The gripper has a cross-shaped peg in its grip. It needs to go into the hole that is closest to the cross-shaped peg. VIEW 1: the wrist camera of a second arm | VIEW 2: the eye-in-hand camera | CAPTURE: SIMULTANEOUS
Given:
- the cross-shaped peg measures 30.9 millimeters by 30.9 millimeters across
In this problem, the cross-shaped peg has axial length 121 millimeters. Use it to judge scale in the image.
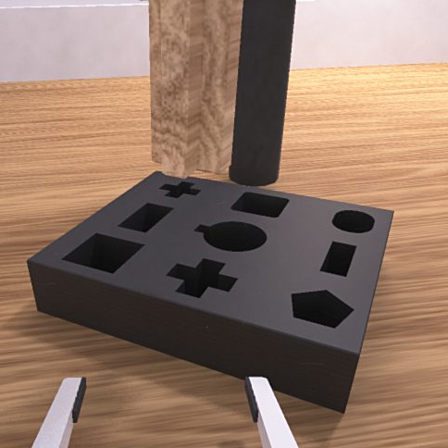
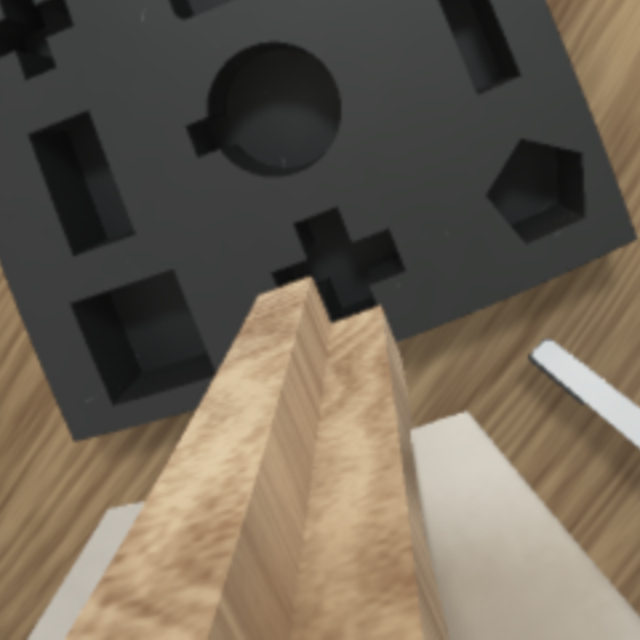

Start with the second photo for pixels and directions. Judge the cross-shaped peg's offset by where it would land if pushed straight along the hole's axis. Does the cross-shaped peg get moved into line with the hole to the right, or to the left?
right

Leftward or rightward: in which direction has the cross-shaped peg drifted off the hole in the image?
Leftward

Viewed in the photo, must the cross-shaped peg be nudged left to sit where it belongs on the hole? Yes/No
No

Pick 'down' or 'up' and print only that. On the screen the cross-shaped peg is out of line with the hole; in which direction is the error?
down

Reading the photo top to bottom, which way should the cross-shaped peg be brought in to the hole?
Toward the top
